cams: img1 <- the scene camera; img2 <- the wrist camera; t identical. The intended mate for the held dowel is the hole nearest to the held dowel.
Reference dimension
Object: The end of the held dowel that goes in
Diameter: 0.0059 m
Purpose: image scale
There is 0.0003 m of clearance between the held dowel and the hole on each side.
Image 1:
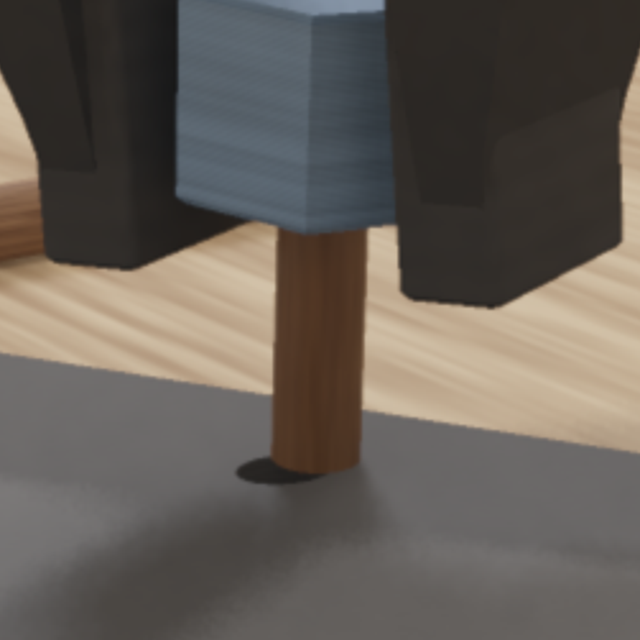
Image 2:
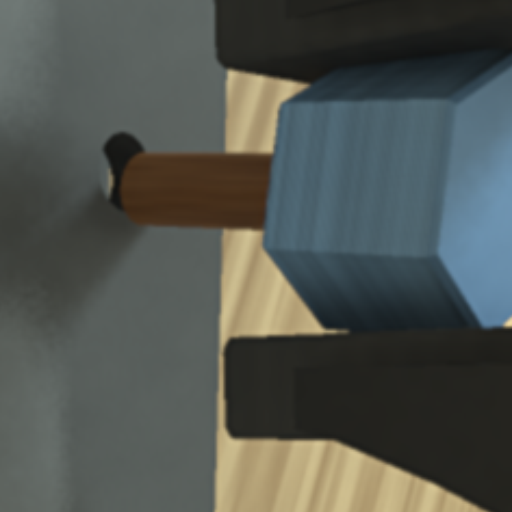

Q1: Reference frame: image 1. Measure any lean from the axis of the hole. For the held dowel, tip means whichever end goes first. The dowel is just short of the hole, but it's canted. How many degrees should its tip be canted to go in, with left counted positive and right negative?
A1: -5.0°
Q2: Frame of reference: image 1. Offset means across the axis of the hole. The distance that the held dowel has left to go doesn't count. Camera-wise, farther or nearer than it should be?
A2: Farther
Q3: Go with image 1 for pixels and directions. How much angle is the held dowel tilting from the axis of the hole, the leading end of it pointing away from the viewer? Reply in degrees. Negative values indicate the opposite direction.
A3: 4.3
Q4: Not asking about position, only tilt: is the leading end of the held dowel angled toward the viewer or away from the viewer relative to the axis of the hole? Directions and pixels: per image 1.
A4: away
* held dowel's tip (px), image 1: (315, 456)
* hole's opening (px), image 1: (284, 469)
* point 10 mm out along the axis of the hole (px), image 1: (274, 321)
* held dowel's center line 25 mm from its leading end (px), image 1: (327, 87)
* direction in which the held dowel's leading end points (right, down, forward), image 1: [-0.07, 0.93, 0.37]
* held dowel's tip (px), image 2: (144, 189)
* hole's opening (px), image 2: (125, 172)
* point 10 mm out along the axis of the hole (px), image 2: (225, 158)
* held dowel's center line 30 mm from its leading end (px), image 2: (481, 196)
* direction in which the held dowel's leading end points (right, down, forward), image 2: [-0.71, -0.13, 0.69]
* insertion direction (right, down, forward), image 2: [-0.73, -0.02, 0.69]
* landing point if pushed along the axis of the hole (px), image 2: (140, 189)
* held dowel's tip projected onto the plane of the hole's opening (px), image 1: (316, 463)
